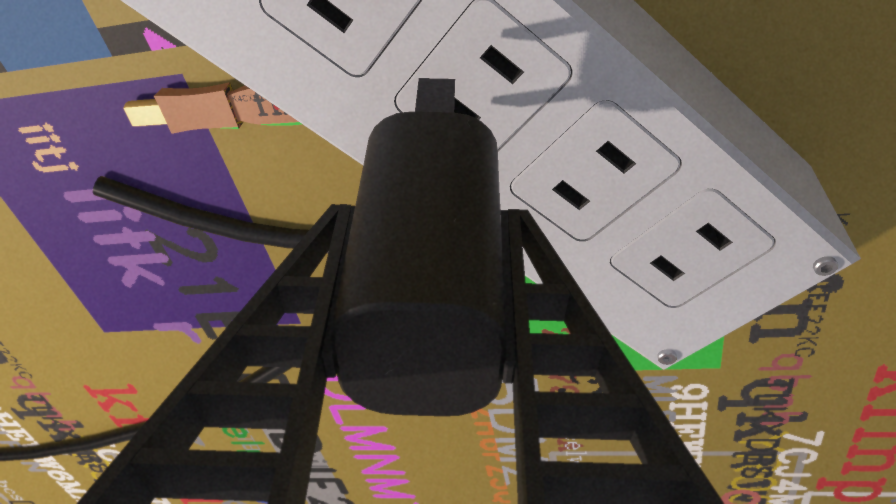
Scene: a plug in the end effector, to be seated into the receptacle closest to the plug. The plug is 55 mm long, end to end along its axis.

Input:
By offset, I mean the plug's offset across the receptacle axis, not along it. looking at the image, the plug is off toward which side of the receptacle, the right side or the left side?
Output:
the left side
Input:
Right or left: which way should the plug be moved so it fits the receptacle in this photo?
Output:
right
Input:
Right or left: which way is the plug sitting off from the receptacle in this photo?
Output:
left
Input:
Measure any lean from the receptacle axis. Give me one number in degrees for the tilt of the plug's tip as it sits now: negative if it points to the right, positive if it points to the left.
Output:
+6°
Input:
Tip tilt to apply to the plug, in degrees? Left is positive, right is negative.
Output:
-6°
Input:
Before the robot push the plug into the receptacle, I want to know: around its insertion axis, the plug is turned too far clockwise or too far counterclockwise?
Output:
Too far counterclockwise
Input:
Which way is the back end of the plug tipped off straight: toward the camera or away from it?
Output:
The back end is tipped away from the camera.
